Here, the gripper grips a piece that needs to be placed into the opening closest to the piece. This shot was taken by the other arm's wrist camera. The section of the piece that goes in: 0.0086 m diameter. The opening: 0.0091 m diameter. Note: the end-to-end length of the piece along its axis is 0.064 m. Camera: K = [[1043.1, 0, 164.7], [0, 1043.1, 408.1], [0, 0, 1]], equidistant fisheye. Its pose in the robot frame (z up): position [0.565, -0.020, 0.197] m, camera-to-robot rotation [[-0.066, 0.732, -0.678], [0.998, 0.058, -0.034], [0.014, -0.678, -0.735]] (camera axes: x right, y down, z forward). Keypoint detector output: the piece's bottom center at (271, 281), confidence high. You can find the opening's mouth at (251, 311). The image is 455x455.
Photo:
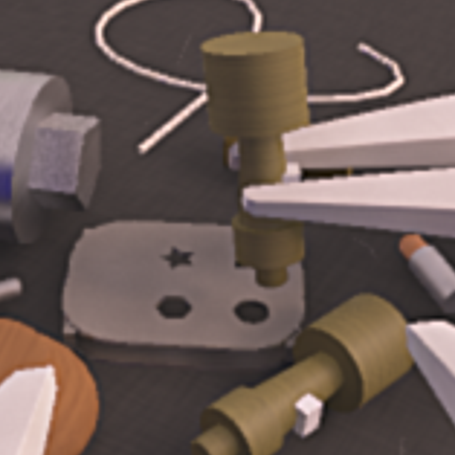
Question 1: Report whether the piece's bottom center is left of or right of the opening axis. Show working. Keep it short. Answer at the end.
Bottom at (271, 281), opening at (251, 311)
Gap along the axis ≈ 12.7 mm
Pushed straight in, it lands at (267, 317)
Its miss has a component of 16.5 px right
Scale that way ≈ 3.7 px/mm
Offset = 16.5 / 3.7 = 4.5 mm
Final answer: Right
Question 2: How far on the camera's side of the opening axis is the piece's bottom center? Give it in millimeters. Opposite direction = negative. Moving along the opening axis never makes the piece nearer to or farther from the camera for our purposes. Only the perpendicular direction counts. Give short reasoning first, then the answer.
Bottom at (271, 281), opening at (251, 311)
Gap along the axis ≈ 12.7 mm
Pushed straight in, it lands at (267, 317)
Its miss has a component of 4.0 px closer to the camera
Scale that way ≈ 2.46 px/mm
Offset = 4.0 / 2.46 = 1.6 mm
Final answer: 1.6
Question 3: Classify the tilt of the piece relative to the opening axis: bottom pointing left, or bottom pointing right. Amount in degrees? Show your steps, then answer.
Bottom at (271, 281)
50 mm back along its center line: (256, 97)
If it were straight, that would be at (288, 117)
The difference has a component of 34.1 px left
At about 4.23 px/mm, that's 34.1 / 4.23 = 8.1 mm
Its upper end leans asin(8.1 / 50) = 9° that way, so its bottom points right
Final answer: Right, 9°
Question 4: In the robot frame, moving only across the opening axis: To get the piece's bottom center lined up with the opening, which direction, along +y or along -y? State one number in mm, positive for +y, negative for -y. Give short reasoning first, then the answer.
Move right ≈ -4.5 mm, along [0.07, 1.00, 0.00]
Move farther from the camera ≈ 1.6 mm, along [-1.00, 0.07, 0.00]
y: -4.5 × 1.0 + 1.6 × 0.07 = -4.4 mm
Final answer: -4.4
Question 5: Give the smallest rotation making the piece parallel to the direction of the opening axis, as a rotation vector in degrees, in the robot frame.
[-8, 14, 0]
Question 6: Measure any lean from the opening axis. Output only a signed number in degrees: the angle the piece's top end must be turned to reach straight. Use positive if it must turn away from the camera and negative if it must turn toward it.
-14
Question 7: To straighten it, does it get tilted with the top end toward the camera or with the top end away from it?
Top toward
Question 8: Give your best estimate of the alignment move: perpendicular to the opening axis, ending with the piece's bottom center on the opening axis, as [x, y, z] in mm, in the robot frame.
[-1.9, -4.3, 0.0]
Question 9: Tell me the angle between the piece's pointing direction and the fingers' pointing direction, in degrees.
95°
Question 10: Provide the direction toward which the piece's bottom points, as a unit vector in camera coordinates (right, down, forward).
[0.11, 0.84, 0.53]
